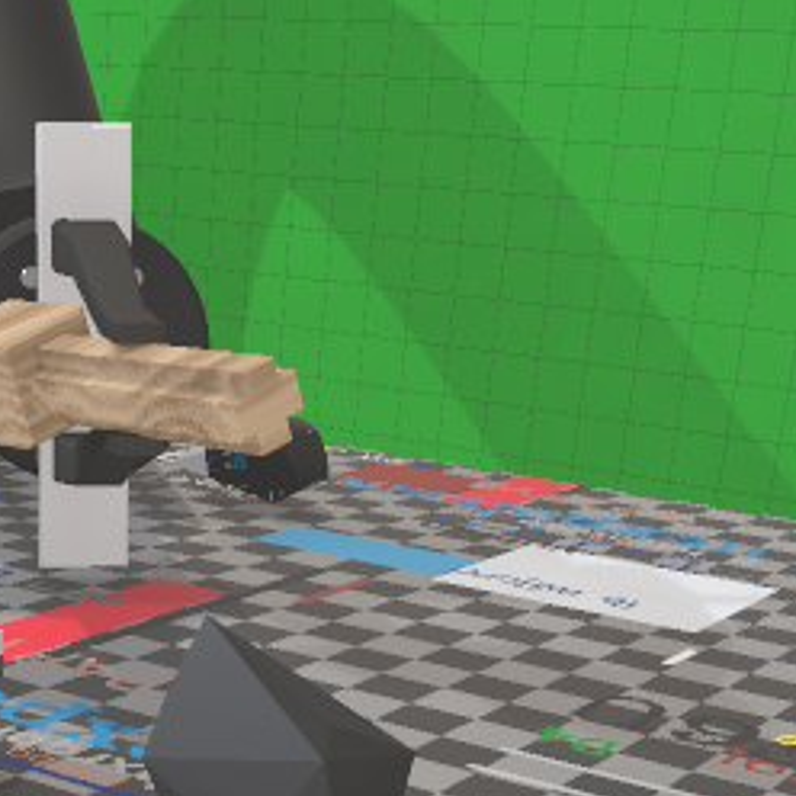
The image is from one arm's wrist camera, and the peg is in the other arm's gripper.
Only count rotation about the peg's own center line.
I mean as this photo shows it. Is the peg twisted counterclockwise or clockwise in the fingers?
Counterclockwise
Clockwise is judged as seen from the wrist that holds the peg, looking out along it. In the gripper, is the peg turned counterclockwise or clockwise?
Clockwise
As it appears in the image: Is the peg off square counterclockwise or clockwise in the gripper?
Counterclockwise
